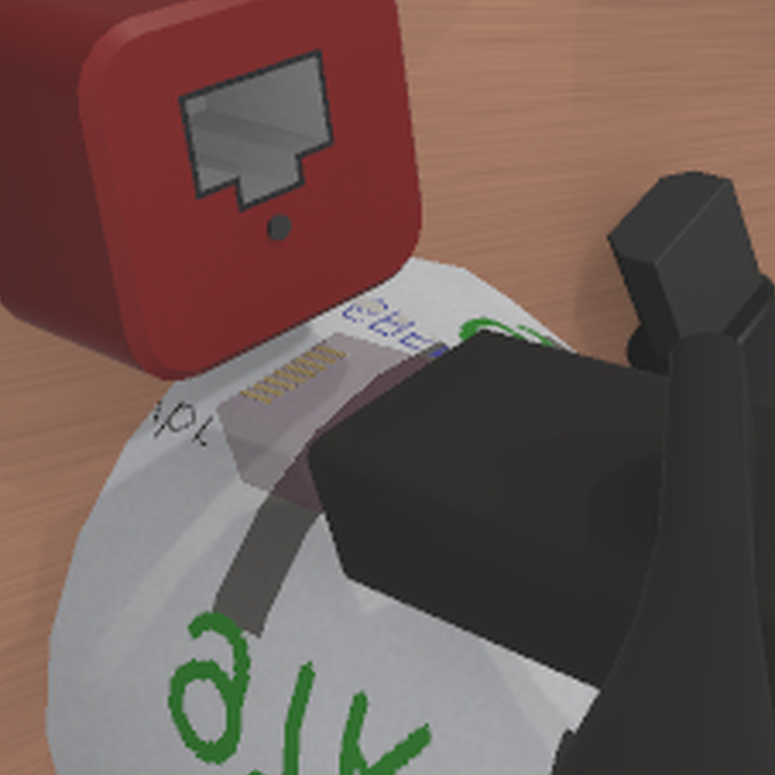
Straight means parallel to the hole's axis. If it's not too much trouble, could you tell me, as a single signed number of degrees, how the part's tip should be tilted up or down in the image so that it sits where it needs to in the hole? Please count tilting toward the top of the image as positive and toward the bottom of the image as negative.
+2.2°
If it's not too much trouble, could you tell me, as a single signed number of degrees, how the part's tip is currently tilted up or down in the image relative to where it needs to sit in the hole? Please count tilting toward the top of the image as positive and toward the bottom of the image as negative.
-2.2°
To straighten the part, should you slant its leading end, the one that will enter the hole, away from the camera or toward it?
toward
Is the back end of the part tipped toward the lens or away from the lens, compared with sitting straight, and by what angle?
Toward the lens, 4.9°
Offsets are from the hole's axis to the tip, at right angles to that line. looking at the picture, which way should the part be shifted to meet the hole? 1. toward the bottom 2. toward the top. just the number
2
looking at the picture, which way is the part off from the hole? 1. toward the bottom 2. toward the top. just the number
1
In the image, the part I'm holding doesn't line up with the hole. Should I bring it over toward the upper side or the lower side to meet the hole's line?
upper
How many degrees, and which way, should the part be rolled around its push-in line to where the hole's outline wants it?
5.7° clockwise.
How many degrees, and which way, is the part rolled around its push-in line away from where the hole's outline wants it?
5.7° counterclockwise.
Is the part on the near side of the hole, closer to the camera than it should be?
No
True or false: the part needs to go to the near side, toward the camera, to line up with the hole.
True
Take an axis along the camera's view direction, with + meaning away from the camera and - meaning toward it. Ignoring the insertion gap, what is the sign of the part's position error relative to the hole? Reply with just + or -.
+
